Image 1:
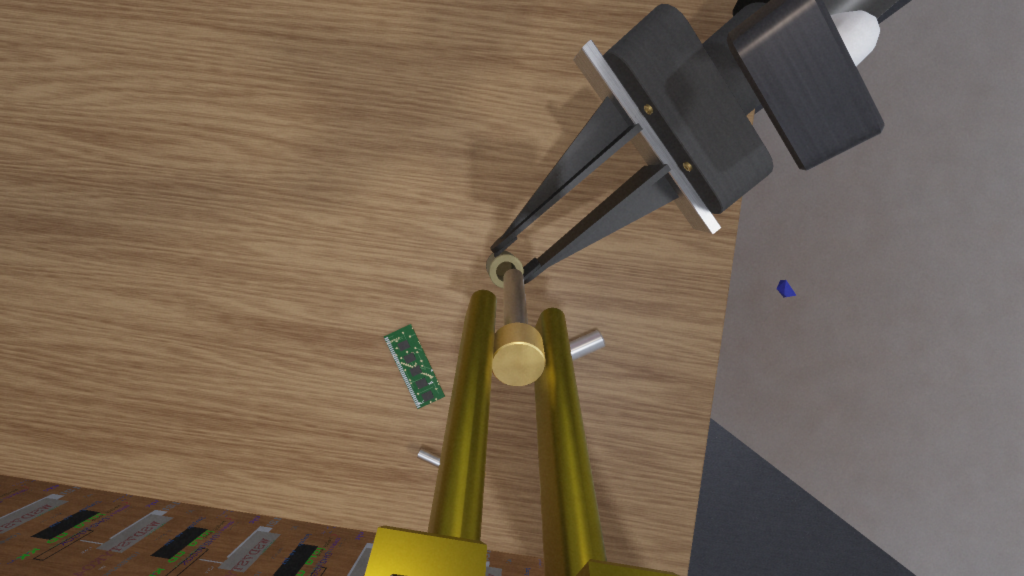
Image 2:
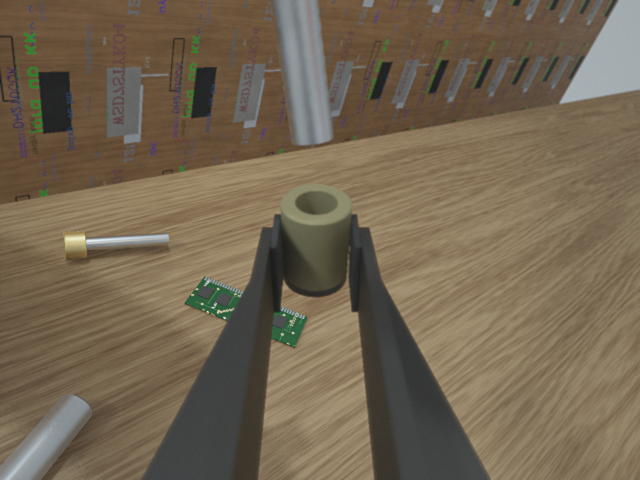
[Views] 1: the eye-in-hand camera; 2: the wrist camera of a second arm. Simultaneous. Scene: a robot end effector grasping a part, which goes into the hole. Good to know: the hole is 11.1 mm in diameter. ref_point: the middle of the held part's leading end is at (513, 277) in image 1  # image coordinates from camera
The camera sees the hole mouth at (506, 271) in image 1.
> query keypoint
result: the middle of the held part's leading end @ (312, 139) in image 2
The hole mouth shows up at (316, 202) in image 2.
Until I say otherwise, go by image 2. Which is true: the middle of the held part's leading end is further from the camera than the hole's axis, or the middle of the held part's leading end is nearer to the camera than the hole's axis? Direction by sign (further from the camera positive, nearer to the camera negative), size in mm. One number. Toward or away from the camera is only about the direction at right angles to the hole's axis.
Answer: -0.8

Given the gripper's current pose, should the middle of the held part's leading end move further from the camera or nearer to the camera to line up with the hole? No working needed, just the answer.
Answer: further

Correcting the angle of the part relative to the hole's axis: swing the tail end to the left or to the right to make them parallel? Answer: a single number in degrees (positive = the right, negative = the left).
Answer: 8

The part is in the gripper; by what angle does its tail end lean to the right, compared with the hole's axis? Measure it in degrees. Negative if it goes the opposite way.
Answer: -8

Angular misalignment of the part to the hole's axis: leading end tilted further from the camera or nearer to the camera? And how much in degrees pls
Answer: nearer, 15 deg
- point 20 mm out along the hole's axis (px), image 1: (511, 277)
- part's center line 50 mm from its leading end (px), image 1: (516, 335)
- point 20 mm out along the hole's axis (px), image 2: (317, 130)
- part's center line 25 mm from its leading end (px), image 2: (297, 23)
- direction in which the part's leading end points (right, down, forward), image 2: [0.13, 0.91, 0.39]
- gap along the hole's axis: 18.1 mm
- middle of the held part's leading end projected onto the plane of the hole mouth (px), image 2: (311, 204)
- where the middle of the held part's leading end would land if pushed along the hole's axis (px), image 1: (508, 272)
